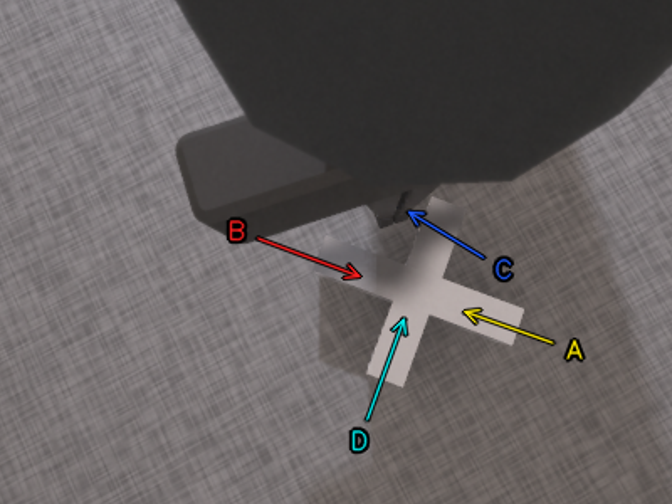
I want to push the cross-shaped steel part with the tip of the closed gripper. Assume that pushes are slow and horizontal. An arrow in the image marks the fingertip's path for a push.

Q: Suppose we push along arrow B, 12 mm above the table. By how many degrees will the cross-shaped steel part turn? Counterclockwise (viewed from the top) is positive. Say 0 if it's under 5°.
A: 0
